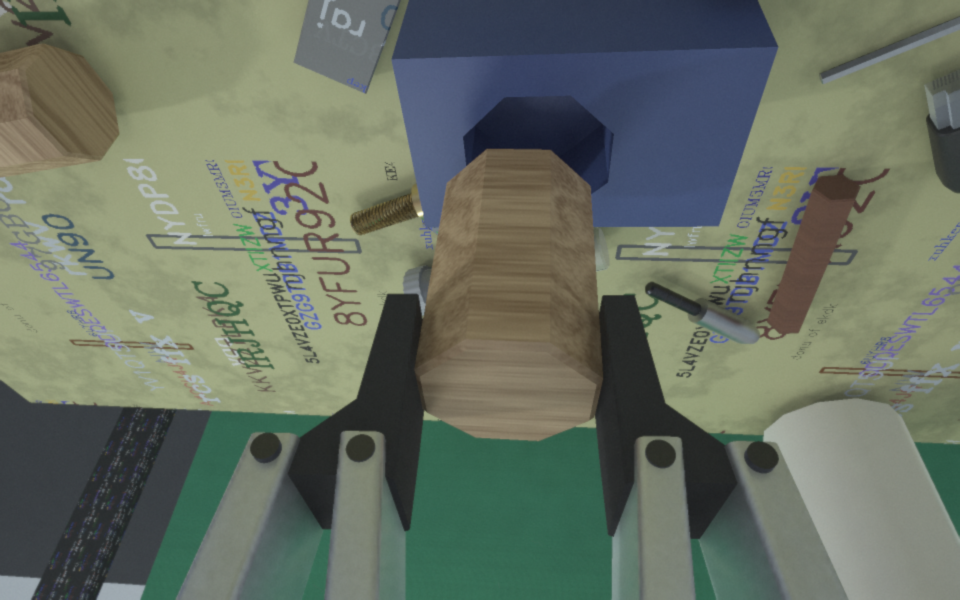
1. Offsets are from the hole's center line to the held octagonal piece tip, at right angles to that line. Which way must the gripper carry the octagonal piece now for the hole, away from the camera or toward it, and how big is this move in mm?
Toward the camera, 2.9 mm.
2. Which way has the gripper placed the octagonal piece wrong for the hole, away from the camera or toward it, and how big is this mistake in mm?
Away from the camera, 2.9 mm.
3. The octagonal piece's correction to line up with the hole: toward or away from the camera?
Toward
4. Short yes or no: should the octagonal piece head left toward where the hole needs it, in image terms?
No
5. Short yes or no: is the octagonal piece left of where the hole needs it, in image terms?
Yes
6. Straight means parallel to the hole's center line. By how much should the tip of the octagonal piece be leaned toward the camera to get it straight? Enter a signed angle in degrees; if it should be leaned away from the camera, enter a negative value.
2°
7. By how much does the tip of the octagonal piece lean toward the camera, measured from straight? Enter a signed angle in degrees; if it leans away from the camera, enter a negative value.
-2°
